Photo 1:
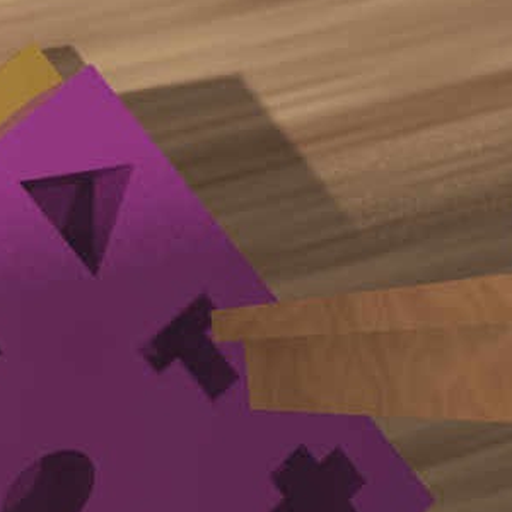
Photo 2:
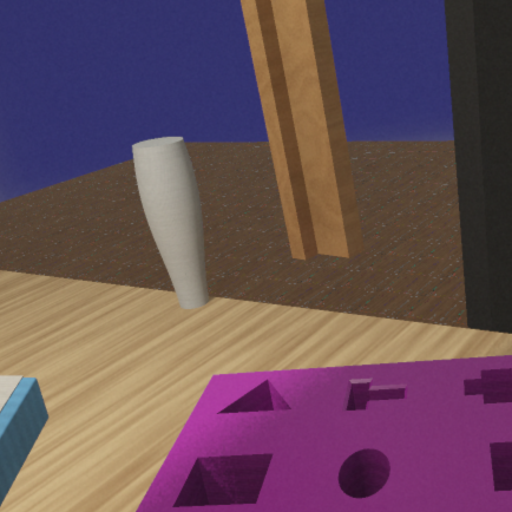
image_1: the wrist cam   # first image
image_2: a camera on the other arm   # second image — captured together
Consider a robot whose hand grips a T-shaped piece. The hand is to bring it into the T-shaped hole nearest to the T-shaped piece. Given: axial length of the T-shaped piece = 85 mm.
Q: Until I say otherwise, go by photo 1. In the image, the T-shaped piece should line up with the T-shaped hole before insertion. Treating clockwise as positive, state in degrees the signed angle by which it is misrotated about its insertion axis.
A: +35°
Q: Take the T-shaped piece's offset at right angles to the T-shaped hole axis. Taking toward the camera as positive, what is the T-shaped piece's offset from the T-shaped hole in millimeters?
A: 7.4 mm
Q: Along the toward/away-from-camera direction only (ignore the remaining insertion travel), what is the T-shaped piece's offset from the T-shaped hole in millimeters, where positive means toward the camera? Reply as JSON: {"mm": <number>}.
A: {"mm": 7.4}
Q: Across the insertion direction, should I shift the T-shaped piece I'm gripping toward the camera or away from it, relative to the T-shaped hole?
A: I should shift it away from the camera.
